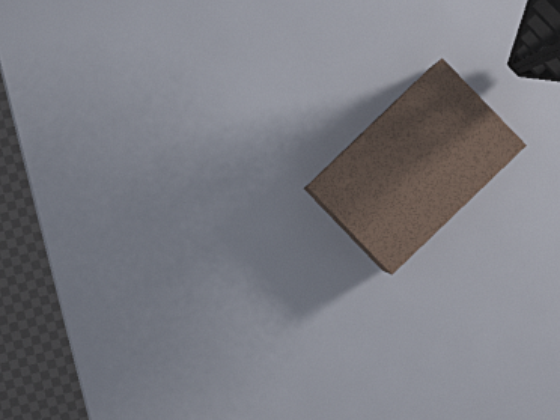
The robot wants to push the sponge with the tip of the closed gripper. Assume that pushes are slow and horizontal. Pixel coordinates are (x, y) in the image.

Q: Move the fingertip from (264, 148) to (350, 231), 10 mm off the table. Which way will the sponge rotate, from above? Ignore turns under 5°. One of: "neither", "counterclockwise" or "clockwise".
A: counterclockwise
